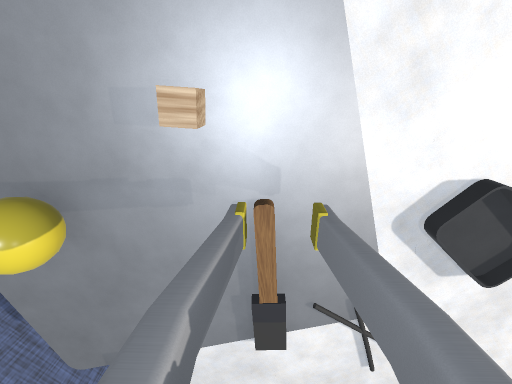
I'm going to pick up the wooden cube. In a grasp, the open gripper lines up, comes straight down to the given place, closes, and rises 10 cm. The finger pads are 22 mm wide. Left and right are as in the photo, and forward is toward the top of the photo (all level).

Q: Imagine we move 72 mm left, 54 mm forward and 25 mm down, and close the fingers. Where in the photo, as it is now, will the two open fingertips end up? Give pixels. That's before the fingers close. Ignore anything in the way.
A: [139, 127] and [201, 127]

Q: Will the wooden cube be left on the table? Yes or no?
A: Yes
